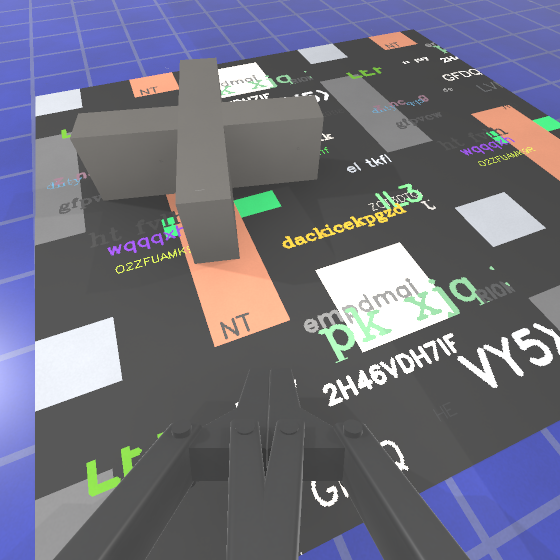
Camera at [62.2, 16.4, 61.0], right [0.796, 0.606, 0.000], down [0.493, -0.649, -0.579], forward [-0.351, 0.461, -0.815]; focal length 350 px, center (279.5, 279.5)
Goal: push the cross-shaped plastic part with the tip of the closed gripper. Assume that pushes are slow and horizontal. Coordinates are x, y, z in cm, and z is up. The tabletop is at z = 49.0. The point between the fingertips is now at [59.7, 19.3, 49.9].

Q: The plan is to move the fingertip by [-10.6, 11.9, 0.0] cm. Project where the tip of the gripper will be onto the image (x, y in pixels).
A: [254, 114]

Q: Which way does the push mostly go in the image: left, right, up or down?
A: up

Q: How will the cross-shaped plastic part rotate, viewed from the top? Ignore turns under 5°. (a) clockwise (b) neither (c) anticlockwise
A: c
